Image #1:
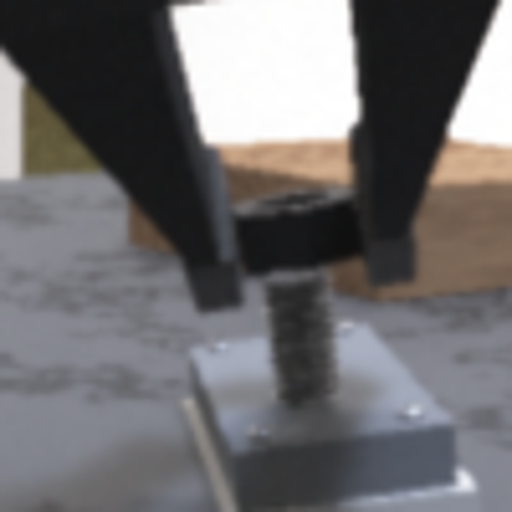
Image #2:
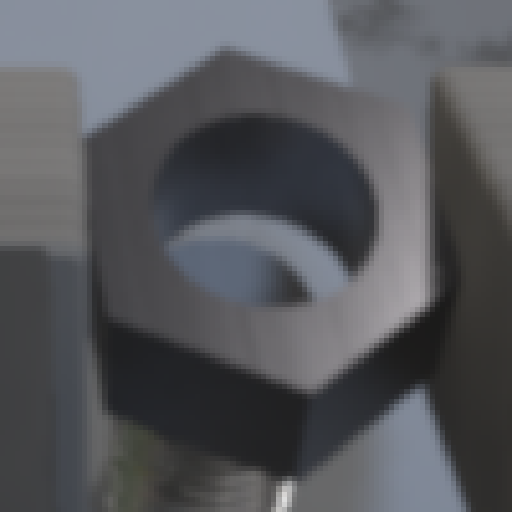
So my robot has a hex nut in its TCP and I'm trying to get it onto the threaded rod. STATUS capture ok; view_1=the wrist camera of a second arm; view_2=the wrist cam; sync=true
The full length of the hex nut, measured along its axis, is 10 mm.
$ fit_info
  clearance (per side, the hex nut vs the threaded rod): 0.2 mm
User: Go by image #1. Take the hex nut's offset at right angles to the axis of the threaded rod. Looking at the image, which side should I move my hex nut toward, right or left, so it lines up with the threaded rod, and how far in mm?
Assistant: Left, 1.3 mm
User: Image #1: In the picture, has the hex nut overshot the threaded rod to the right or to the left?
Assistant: It has overshot to the right.
